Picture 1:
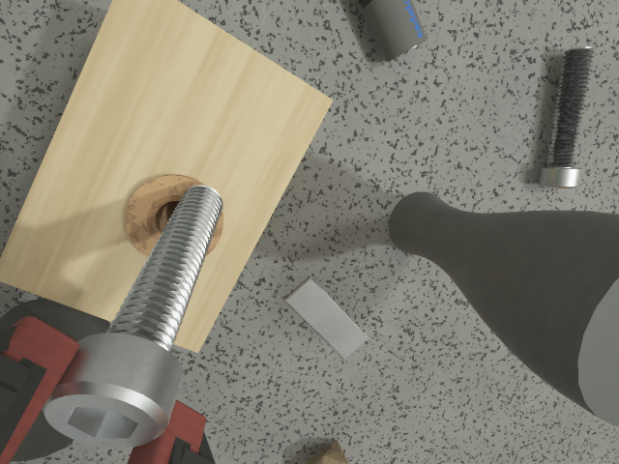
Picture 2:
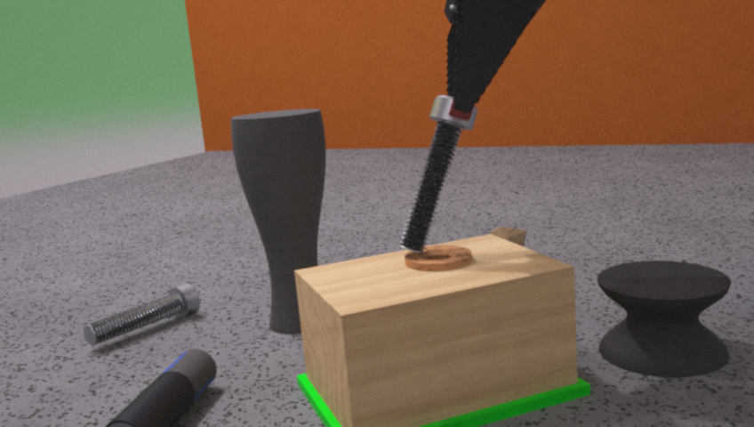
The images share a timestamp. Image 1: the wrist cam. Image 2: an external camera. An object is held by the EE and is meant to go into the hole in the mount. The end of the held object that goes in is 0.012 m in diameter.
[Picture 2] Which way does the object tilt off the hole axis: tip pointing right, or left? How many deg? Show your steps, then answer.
Tip at [411, 250]
50 mm back along its center line: [446, 135]
If it were straight, that would be at [401, 130]
The difference has a component of 44.8 px right
At about 2.45 px/mm, that's 44.8 / 2.45 = 18.3 mm
Its tail end leans asin(18.3 / 50) = 21° that way, so its tip points left
Final answer: Left, 21°
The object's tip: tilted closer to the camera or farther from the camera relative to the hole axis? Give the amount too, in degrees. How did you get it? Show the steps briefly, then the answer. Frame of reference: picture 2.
If it were straight, the object would be seen about 75° from end-on
It's seen about 86° from end-on
Its tail end leans 86 - 75 = 11° farther from the camera, so its tip points closer to the camera
Final answer: Closer, 11°
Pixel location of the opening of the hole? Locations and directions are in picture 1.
[175, 222]
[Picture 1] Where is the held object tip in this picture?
[203, 201]
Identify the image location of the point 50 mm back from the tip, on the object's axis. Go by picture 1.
[139, 342]
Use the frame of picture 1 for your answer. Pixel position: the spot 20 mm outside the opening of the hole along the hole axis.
[162, 239]
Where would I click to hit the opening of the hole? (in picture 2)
[437, 254]
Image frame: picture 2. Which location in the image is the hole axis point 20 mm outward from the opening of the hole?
[434, 207]
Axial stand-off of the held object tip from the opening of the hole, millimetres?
2.3 mm
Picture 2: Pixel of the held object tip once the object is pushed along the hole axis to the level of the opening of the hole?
[411, 255]
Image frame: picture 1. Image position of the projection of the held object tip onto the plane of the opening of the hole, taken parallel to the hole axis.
[204, 199]
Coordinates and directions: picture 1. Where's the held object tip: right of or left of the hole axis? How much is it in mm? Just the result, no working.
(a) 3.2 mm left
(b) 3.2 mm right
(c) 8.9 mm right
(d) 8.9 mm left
c
